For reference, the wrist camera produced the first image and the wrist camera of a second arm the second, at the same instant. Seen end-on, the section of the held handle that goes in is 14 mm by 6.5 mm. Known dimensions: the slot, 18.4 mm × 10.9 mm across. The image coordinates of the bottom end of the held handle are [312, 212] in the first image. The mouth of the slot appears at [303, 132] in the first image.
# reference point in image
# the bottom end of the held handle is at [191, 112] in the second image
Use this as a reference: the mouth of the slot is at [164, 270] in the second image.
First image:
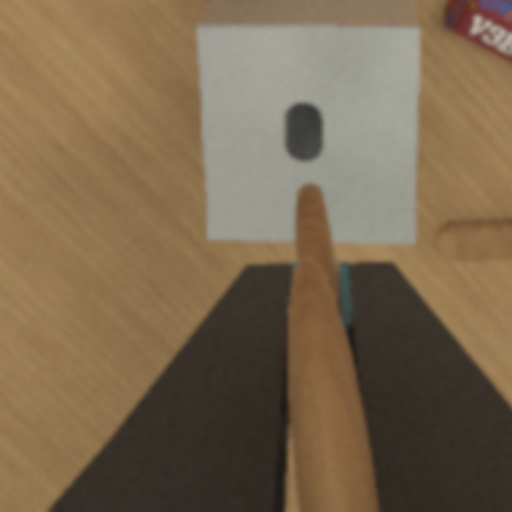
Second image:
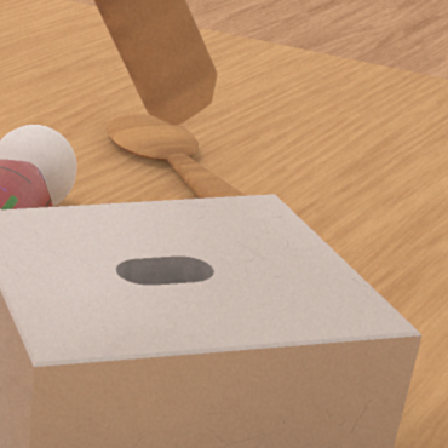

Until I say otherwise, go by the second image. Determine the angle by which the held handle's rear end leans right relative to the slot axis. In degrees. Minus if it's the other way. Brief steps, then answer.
Leading end at [191, 112]
10 mm back along its center line: [168, 62]
If it were straight, that would be at [198, 55]
The difference has a component of 28.2 px left
At about 5.92 px/mm, that's 28.2 / 5.92 = 4.8 mm
Its rear end leans asin(4.8 / 10) = 29° that way, so its leading end points right
Answer: -29

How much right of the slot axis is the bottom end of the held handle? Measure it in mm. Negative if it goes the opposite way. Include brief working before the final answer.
Leading end at [191, 112], slot at [164, 270]
Gap along the axis ≈ 28.8 mm
Pushed straight in, it lands at [173, 259]
Its miss has a component of 7.1 px right
Scale that way ≈ 5.44 px/mm
Offset = 7.1 / 5.44 = 1.3 mm
Answer: +1.3

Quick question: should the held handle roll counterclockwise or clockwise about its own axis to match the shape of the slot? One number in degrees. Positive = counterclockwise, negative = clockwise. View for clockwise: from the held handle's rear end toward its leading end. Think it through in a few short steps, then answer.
Across its leading end, its midline runs from [171, 125] to [210, 99]
Matched to the slot, that would run from [170, 124] to [212, 99]
So it's rolled about 10° counterclockwise
Answer: -10

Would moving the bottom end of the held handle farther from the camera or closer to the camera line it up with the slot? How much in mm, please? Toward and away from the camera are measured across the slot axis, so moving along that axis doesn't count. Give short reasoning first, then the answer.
The second image: leading end at [191, 112], slot at [164, 270]
The first image: leading end at [312, 212], slot at [303, 132]
Let g be the gap along the axis, d the offset away from the second image's camera, and s the offset to the right in the second image
s ≈ 1.3 mm
In the second image it looks 28.1 mm out along the axis: 0.9 g + 0.44 d = 28.1
In the first image it looks 4.6 mm across the axis (right is positive): 0.97 d - 0.24 s = 4.6
Solving: g = 28.7 mm, d = 5.1 mm
Answer: 5.1 mm closer

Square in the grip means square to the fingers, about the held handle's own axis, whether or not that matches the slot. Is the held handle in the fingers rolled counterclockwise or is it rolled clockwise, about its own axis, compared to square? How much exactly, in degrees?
9° counterclockwise

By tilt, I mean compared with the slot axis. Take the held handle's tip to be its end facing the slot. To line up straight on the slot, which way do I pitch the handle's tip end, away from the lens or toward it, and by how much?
Toward the lens, 7°
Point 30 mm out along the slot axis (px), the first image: [293, 203]
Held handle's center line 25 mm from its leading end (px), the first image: [314, 232]
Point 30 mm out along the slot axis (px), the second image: [183, 114]
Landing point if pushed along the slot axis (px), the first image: [319, 142]

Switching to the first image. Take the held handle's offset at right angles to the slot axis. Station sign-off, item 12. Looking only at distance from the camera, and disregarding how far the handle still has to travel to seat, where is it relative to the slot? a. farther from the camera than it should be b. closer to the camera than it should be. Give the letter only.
a

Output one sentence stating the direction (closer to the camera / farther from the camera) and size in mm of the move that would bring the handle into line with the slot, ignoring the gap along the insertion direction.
Move it 2.6 mm closer to the camera.
